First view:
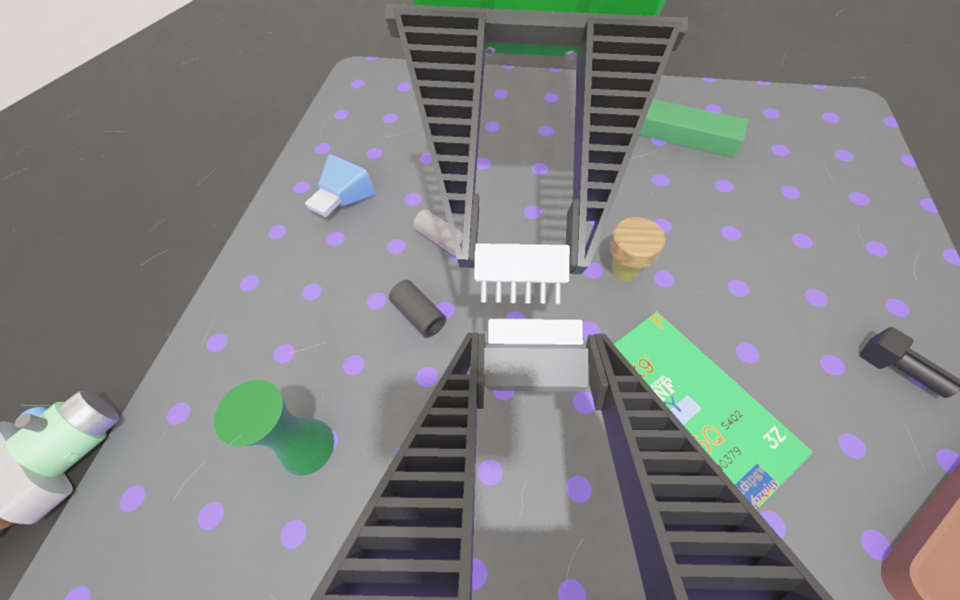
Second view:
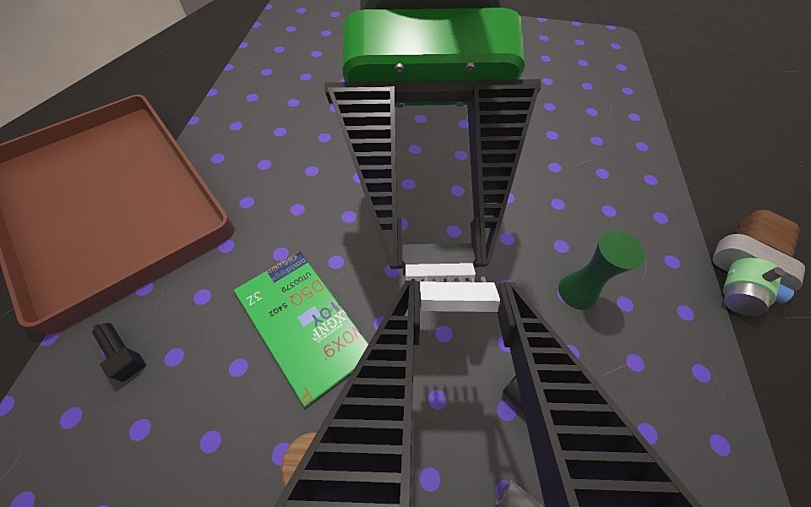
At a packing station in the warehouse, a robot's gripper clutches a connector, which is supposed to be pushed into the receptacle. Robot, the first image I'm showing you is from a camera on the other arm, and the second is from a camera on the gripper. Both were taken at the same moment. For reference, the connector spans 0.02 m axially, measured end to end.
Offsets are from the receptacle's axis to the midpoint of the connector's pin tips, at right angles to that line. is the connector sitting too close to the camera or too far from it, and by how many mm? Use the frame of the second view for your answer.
too close to the camera, 5 mm

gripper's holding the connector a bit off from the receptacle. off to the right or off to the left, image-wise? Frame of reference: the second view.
to the right

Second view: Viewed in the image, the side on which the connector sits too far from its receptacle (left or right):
Right

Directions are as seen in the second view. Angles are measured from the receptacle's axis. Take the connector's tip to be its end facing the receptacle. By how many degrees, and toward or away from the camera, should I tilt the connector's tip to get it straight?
6 degrees, toward the camera.

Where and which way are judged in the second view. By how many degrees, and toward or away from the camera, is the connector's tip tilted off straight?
6 degrees, away from the camera.

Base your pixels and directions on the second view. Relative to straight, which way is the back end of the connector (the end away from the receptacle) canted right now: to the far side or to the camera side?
Camera side
